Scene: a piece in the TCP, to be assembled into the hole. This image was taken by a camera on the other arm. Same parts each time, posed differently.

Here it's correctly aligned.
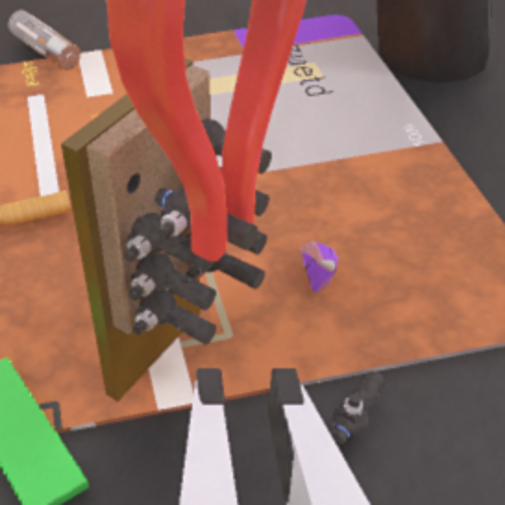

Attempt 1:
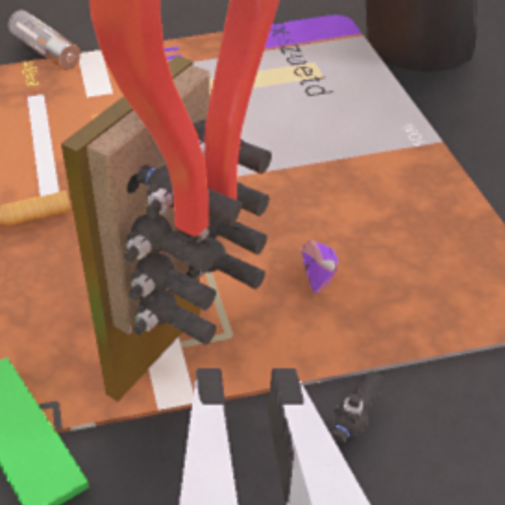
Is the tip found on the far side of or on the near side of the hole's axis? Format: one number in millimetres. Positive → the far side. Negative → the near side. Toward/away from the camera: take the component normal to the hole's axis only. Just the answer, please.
1
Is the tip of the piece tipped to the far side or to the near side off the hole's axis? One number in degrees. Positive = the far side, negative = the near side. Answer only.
-11
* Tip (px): (141, 173)
